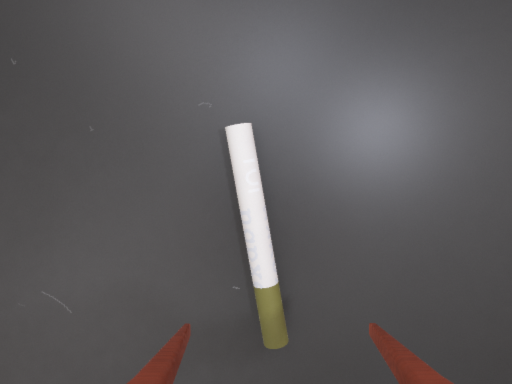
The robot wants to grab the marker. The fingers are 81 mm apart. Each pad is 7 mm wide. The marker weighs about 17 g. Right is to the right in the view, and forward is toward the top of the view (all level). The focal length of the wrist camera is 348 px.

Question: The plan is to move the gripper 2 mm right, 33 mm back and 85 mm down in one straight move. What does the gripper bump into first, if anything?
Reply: The table
